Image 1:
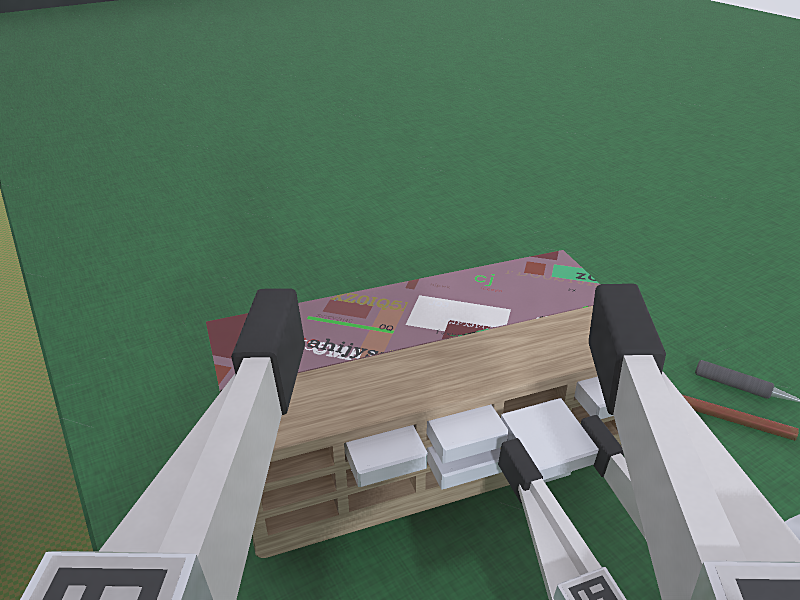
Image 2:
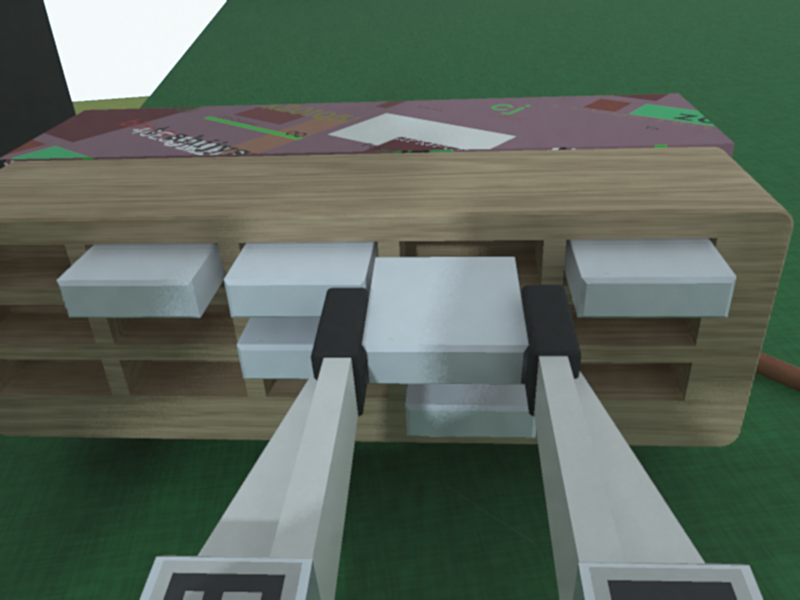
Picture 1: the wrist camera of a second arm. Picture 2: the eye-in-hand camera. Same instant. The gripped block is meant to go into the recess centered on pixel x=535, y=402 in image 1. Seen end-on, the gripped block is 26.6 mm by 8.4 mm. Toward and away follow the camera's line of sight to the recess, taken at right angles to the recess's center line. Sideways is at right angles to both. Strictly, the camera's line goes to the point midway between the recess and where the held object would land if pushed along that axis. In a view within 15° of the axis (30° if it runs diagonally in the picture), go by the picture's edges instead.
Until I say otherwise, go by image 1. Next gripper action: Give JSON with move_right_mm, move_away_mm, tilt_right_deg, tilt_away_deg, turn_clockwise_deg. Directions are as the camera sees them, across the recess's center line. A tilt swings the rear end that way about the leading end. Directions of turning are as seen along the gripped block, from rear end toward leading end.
{"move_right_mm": 4.3, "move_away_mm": 2.9, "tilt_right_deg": 2, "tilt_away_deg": -5, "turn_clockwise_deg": -1}
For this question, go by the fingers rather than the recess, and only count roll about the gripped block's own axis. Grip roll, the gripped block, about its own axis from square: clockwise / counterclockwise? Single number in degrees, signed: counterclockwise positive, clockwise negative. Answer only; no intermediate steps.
-1
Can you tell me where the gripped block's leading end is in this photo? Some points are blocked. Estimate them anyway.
(529, 411)
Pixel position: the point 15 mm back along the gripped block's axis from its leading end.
(548, 440)
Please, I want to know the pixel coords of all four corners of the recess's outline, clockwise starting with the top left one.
(504, 401), (567, 384), (564, 403), (502, 419)
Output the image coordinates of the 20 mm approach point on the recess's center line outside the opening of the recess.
(560, 436)
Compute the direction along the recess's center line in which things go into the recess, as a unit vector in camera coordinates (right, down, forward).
[-0.33, -0.54, 0.78]
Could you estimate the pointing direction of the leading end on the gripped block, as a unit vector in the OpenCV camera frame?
[-0.35, -0.60, 0.72]
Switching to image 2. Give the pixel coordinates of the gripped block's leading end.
(444, 273)
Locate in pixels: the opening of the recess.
(470, 263)
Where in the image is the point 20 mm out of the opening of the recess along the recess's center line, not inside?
(472, 315)
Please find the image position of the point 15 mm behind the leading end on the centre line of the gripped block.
(444, 318)
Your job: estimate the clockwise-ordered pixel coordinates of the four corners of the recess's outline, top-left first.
(398, 241), (544, 239), (541, 285), (401, 286)
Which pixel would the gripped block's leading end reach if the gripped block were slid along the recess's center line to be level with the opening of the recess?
(444, 262)
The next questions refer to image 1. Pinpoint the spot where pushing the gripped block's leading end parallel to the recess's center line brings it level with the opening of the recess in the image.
(523, 404)
